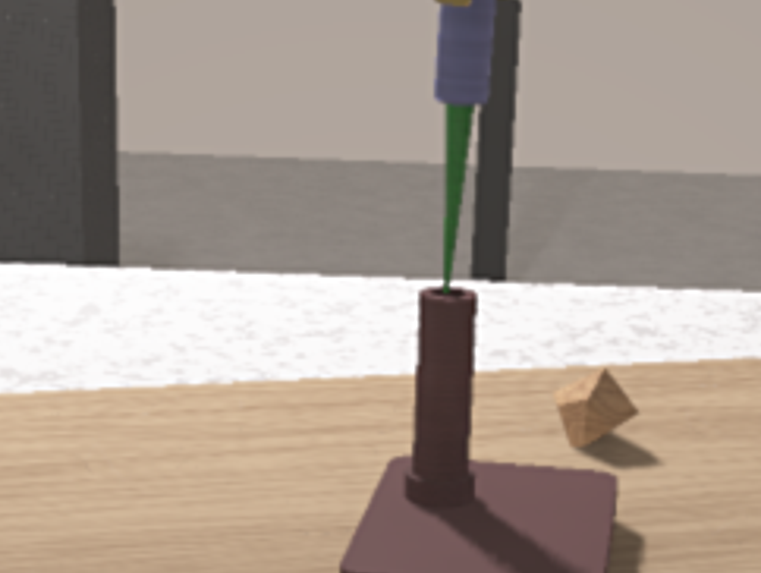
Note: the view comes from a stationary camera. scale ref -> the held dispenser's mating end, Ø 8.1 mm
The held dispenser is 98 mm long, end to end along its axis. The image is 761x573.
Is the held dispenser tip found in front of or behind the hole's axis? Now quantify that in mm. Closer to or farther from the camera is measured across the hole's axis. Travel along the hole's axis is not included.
Unclear from this view: somewhere between 11.0 mm in front and 5.0 mm behind. A closer look or another angle would help.
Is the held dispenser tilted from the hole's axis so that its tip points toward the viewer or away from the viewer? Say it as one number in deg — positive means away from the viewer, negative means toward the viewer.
-2
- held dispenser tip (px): (446, 292)
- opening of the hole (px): (448, 292)
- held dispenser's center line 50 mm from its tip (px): (460, 107)
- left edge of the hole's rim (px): (430, 292)
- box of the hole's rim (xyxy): [430, 288, 466, 297]
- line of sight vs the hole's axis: 76°
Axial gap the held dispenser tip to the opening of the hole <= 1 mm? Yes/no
yes
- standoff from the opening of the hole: 0.2 mm
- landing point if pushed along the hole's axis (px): (446, 293)
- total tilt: 2°
